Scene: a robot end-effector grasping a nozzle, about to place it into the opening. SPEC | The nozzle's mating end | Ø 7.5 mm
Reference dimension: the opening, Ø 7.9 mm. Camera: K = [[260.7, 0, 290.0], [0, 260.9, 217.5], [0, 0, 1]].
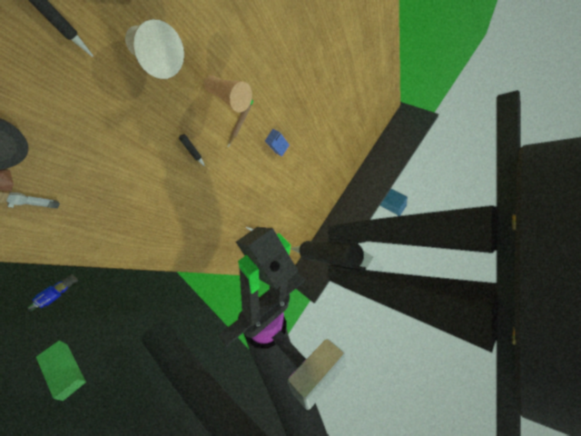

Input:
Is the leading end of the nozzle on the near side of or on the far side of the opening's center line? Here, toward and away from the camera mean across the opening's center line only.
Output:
far side
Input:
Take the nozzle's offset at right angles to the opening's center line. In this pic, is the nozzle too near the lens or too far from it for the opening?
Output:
Too far
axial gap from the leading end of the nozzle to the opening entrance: 2.4 mm
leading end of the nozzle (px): x=291, y=248
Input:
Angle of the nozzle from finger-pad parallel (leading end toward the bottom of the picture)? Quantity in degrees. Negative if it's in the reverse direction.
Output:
3
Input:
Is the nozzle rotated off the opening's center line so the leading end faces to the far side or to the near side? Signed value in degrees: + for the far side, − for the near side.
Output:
1
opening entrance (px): x=274, y=266
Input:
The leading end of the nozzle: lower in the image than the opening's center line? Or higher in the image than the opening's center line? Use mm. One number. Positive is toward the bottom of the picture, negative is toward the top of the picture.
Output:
-15.1
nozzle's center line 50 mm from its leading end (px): x=335, y=253
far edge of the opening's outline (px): x=279, y=267
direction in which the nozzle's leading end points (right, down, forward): [-0.46, 0.05, 0.89]
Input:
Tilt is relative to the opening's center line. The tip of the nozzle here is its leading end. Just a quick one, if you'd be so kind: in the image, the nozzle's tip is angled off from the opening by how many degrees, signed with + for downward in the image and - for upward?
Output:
+3°
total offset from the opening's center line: 16.9 mm
